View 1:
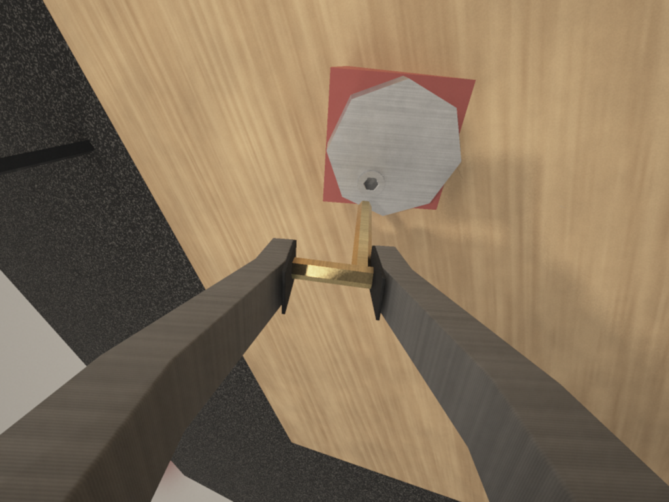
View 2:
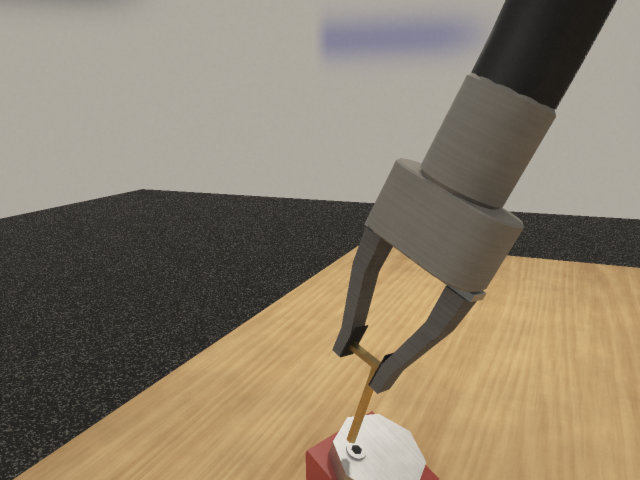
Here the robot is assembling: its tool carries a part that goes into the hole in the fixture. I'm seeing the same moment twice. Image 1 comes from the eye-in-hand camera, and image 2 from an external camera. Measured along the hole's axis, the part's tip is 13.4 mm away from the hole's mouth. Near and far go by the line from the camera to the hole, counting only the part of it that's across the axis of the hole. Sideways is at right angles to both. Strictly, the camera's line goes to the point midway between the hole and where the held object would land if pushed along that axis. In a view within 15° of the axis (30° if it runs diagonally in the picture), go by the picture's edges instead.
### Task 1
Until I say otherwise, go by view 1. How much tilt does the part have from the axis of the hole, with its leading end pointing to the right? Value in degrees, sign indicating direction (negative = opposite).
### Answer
3.9

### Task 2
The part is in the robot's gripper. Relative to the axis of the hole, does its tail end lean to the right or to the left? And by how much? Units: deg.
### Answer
left, 3.9°

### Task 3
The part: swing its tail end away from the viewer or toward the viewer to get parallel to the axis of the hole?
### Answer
away

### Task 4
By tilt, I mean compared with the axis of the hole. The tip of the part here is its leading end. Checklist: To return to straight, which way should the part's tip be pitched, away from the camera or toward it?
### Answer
The tip should be pitched 6.9° toward the camera.

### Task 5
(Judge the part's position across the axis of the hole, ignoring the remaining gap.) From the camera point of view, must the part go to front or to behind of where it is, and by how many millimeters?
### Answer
To front, 7.4 mm

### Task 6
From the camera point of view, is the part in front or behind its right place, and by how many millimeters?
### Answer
Behind, 7.4 mm
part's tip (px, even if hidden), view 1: [364, 206]
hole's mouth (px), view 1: [371, 184]
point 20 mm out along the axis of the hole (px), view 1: [373, 198]
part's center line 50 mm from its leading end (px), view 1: [362, 245]
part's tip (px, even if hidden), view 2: [350, 440]
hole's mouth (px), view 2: [356, 449]
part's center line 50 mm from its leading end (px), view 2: [368, 391]
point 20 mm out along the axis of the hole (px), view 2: [363, 433]
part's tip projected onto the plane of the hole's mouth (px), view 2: [346, 450]
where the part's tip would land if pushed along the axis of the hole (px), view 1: [363, 196]

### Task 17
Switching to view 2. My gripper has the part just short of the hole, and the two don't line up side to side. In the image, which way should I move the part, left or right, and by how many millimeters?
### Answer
Right, 7.1 mm

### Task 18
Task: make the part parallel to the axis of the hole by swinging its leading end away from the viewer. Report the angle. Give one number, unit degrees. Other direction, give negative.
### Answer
7.4

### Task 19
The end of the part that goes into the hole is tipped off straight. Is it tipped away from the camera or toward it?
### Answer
toward

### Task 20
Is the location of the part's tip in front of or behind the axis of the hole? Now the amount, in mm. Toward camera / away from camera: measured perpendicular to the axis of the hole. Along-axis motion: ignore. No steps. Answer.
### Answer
in front, 6.3 mm

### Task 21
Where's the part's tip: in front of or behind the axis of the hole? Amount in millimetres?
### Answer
in front, 6.3 mm
